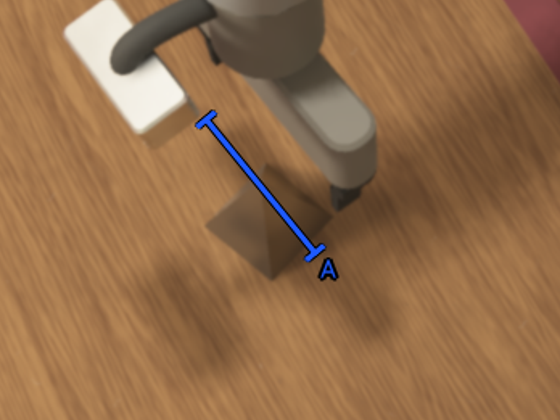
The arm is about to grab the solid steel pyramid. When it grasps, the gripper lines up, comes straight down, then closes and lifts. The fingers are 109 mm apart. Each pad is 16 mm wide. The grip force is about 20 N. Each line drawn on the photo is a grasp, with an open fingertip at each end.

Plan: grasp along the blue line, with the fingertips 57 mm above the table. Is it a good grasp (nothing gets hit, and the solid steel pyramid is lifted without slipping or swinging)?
No.
